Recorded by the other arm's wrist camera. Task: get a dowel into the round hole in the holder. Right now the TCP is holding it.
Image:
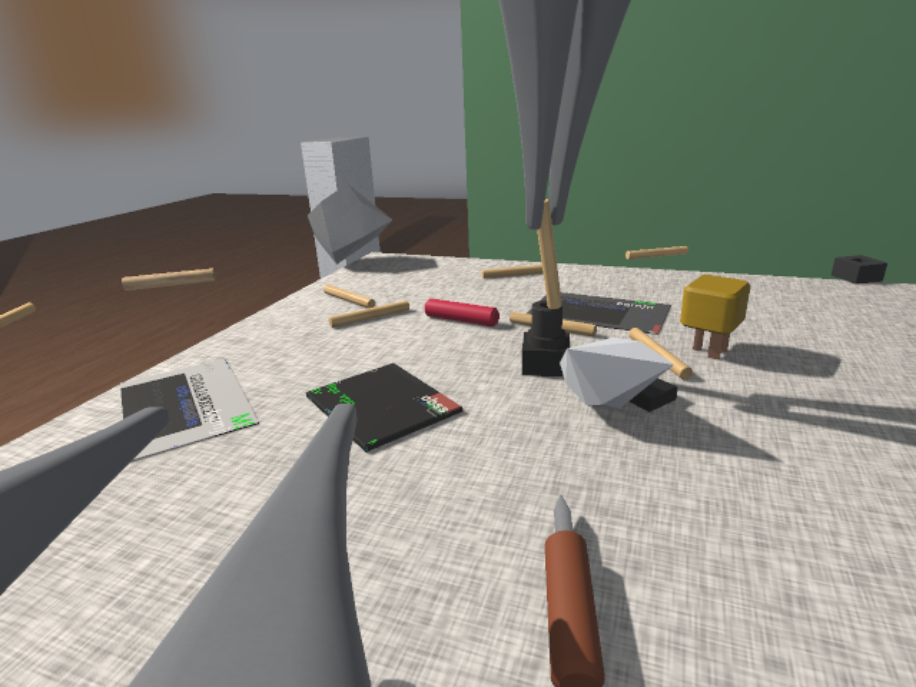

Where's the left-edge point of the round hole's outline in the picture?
(539, 304)
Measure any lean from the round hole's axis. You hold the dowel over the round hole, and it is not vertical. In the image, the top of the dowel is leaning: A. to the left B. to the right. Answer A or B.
A
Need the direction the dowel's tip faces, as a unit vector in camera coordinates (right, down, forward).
[0.19, 0.84, 0.50]
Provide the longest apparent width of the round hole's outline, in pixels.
15 px
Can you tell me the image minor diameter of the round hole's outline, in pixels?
5 px
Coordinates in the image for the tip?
(554, 306)
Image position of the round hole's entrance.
(547, 304)
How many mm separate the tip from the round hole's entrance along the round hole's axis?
0.8 mm
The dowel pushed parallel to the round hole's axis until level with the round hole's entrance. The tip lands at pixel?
(554, 307)
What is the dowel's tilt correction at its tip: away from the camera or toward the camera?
The tip needs 9° toward the camera.
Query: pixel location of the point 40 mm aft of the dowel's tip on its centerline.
(545, 232)
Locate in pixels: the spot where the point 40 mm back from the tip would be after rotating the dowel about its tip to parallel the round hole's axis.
(557, 228)
